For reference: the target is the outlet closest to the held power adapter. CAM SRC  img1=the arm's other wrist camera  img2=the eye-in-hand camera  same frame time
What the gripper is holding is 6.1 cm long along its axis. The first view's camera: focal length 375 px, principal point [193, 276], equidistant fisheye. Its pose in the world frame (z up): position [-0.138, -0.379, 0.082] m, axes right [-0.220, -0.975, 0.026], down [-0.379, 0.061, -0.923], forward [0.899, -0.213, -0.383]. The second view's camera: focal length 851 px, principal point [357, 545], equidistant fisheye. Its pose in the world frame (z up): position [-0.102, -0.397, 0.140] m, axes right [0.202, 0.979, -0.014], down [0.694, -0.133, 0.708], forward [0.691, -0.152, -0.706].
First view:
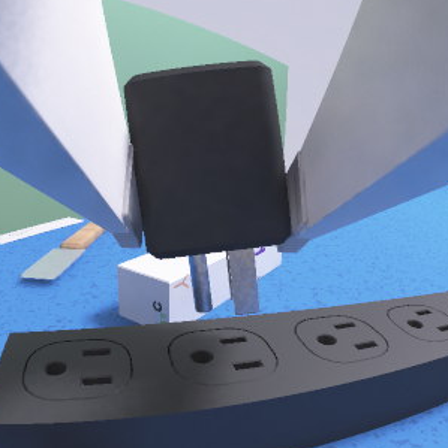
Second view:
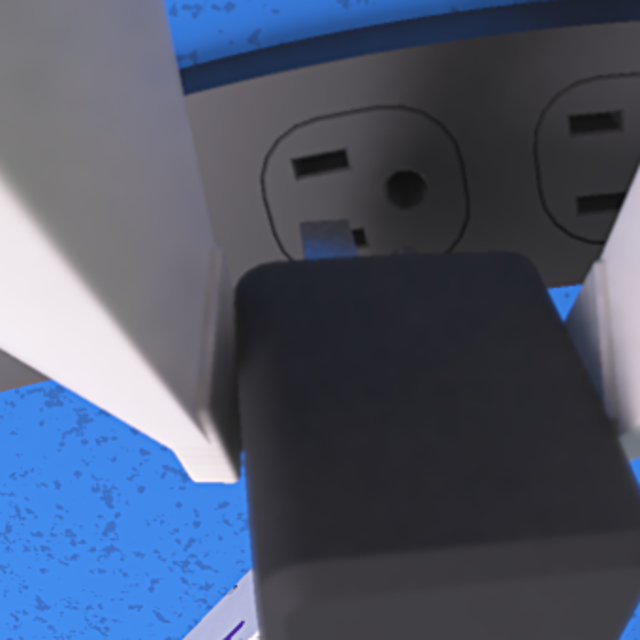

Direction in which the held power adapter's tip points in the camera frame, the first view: [0.13, 0.96, 0.24]
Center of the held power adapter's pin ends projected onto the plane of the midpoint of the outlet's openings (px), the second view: [361, 227]
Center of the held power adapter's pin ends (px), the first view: [225, 307]

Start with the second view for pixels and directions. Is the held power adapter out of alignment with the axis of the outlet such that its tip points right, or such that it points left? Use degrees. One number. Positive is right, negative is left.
-9

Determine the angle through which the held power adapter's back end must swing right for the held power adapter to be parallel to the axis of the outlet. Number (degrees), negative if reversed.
-9

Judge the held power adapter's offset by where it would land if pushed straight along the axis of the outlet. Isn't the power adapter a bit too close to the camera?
No

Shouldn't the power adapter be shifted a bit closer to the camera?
Yes
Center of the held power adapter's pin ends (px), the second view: [361, 261]
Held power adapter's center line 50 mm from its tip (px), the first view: [202, 120]
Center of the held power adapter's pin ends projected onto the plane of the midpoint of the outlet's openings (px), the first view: [222, 344]
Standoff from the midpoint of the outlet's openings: 12 mm
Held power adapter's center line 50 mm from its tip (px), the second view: [435, 560]
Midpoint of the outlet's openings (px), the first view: [222, 353]

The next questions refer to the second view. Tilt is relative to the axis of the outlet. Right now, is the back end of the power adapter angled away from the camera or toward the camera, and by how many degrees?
Away from the camera, 8 degrees

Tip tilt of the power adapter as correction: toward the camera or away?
As correction, the tip should be tilted 8° away from the camera.
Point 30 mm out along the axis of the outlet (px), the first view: [229, 249]
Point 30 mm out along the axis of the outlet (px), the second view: [364, 292]

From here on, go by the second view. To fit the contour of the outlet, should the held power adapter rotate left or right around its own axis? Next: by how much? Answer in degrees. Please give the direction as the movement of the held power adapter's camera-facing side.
Left, 13°

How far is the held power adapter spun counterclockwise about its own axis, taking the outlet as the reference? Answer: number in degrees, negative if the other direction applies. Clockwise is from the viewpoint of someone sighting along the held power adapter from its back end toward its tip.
-13
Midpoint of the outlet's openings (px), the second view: [366, 197]

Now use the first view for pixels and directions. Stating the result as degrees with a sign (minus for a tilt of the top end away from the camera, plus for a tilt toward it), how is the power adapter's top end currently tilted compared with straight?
-7°

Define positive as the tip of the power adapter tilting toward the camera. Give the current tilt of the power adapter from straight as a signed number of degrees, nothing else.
7

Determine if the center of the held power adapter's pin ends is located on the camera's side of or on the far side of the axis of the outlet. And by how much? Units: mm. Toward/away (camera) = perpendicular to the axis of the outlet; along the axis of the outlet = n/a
Far side, 5 mm
